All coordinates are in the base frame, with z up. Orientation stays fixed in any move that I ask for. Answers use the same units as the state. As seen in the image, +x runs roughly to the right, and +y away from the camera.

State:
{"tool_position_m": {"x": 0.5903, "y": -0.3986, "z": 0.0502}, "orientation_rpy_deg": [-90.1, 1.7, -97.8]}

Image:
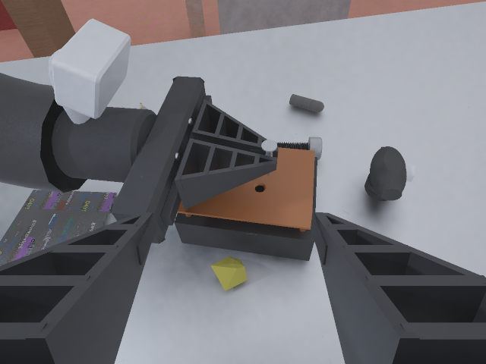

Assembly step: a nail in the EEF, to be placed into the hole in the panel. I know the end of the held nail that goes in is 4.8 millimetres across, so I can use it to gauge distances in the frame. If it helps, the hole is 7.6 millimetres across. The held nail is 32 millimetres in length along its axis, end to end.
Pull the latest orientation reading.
[-90.1, 1.7, -97.8]

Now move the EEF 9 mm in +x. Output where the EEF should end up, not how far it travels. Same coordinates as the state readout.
{"x": 0.5993, "y": -0.3986, "z": 0.0502}

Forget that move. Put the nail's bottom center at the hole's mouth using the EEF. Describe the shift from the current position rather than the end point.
{"x": -0.0065, "y": 0.0009, "z": -0.0148}
